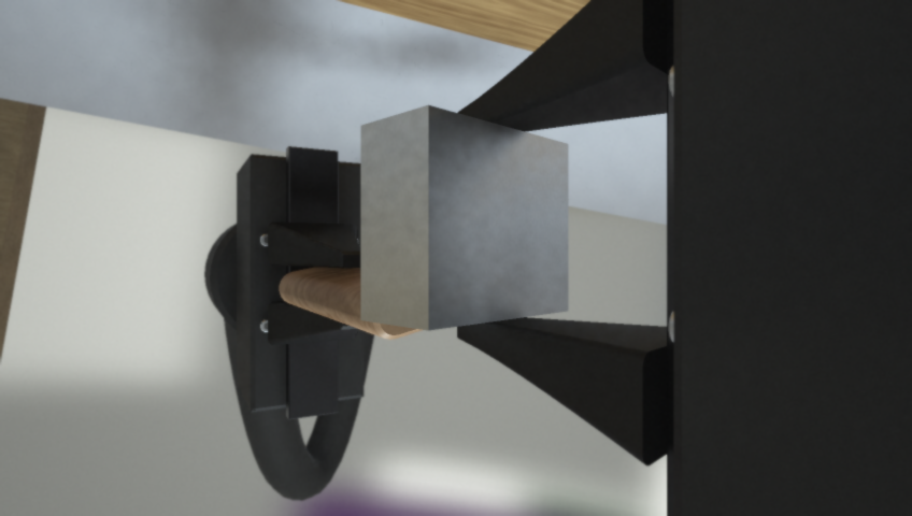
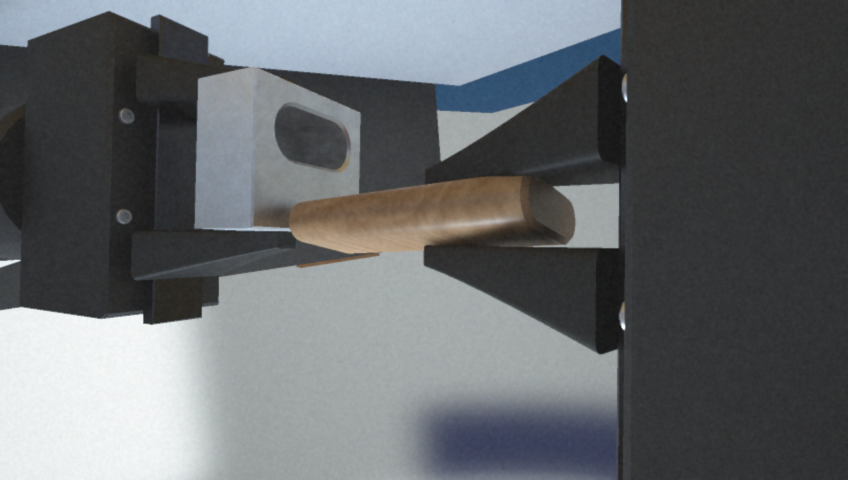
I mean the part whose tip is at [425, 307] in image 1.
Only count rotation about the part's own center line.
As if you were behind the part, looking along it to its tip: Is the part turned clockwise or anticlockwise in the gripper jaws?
Clockwise

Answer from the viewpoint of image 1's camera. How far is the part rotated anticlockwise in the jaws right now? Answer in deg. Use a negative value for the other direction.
11
